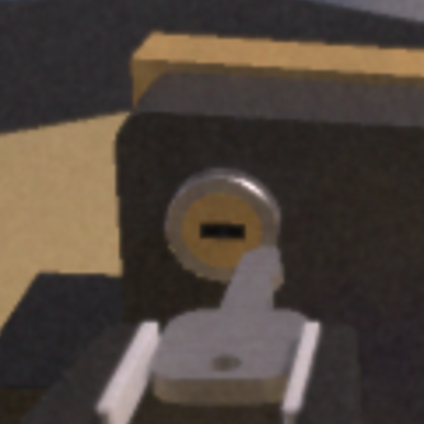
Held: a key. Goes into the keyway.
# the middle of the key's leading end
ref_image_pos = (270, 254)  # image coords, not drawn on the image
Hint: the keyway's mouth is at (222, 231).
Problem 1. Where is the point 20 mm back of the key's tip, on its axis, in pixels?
(248, 314)
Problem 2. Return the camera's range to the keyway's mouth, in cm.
19.3 cm
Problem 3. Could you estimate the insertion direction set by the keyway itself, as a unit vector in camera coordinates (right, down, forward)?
[-0.10, -0.44, 0.89]
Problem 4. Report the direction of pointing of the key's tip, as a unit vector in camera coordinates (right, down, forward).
[0.00, -0.49, 0.87]
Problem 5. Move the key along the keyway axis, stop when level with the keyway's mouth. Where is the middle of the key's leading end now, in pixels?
(278, 205)
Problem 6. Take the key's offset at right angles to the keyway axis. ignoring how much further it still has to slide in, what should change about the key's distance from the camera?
make it farther
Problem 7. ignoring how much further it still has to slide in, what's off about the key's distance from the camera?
it's too close
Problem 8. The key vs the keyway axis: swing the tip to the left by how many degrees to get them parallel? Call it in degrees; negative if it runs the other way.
5
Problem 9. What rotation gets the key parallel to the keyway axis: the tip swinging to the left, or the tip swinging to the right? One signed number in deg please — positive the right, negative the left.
-5
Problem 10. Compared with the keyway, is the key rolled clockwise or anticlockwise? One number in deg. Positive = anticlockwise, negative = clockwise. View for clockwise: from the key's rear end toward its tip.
5
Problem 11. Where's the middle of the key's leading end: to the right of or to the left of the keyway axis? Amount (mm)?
8.0 mm right
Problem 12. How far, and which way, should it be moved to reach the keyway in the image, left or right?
8.0 mm left
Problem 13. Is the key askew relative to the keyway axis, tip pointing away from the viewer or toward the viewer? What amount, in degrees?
5° toward
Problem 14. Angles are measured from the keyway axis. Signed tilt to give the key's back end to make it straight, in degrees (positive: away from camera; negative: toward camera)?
-5°
